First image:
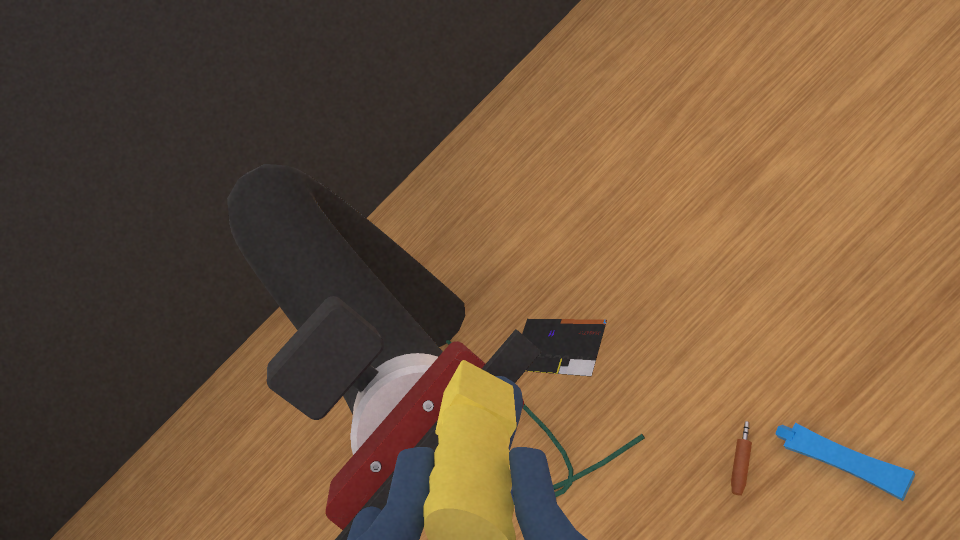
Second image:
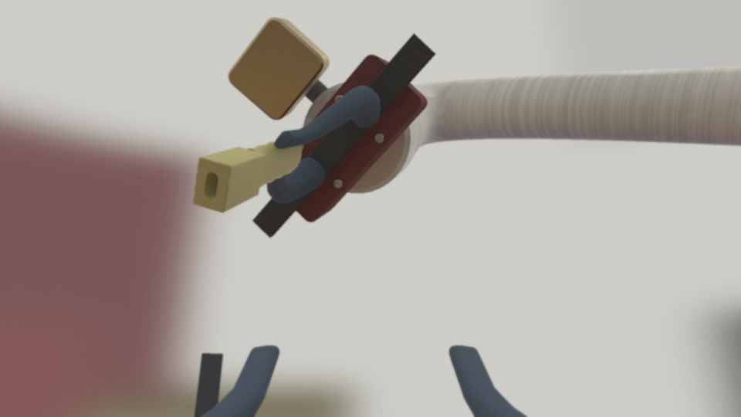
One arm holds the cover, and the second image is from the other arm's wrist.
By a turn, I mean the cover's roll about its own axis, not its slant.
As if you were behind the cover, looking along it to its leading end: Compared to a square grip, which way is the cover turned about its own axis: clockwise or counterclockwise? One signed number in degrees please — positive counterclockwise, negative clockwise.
-28.6
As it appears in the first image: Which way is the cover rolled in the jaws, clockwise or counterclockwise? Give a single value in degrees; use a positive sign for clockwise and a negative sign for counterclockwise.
+28.6
